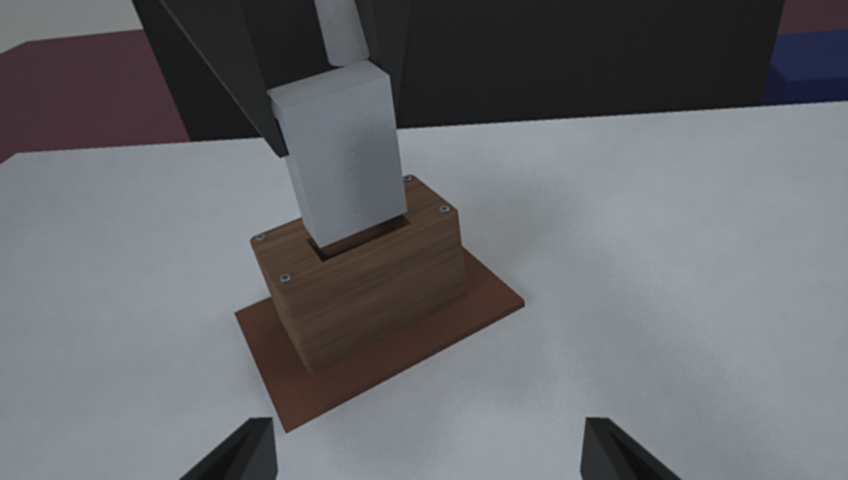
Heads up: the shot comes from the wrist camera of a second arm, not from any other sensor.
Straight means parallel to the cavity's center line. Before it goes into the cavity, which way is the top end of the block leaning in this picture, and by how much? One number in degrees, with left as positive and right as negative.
-2°

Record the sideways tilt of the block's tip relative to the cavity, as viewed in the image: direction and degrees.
Left, 2°

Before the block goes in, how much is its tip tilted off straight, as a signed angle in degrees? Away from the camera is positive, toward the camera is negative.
+4°

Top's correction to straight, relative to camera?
4° away from the camera.

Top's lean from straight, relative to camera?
4° toward the camera.
